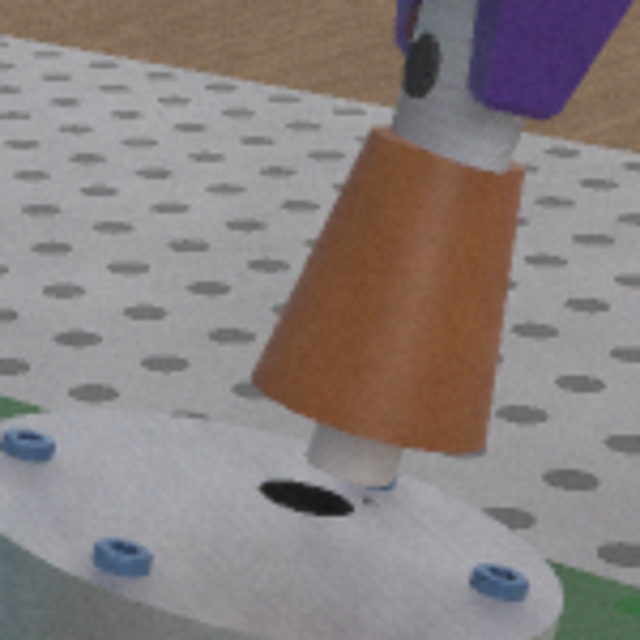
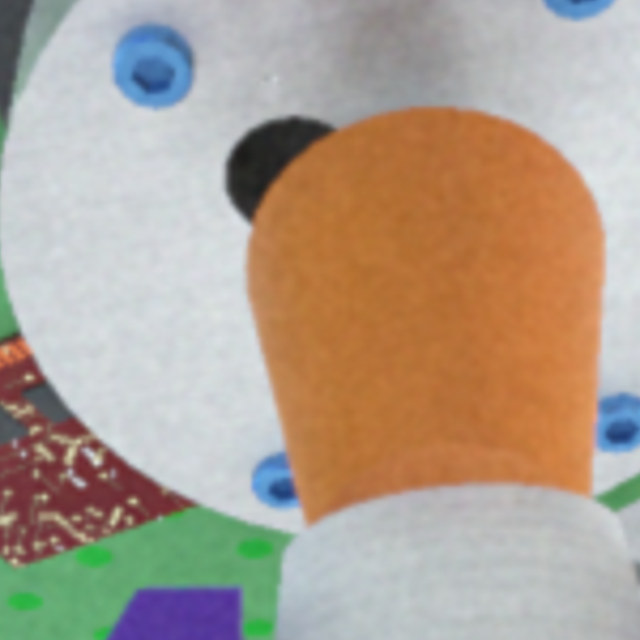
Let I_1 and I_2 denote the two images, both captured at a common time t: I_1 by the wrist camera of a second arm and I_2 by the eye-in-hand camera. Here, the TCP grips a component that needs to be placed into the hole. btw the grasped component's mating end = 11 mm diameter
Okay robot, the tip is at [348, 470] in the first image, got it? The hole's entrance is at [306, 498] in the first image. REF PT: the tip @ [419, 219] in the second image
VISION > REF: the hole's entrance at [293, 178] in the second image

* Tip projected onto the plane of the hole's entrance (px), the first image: [333, 530]
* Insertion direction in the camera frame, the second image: [-0.02, -0.76, 0.64]
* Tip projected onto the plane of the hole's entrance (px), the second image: [413, 165]
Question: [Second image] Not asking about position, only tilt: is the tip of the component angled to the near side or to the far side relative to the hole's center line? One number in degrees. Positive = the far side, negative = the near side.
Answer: 3
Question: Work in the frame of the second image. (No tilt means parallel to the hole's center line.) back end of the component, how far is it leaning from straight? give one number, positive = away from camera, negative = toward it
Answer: -3°
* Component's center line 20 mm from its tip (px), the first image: [397, 311]
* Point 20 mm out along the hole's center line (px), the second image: [297, 325]
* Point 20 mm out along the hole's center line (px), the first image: [344, 346]
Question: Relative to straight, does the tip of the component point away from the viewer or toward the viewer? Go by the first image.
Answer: toward
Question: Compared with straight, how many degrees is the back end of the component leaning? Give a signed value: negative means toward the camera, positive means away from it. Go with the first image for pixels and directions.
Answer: +2°
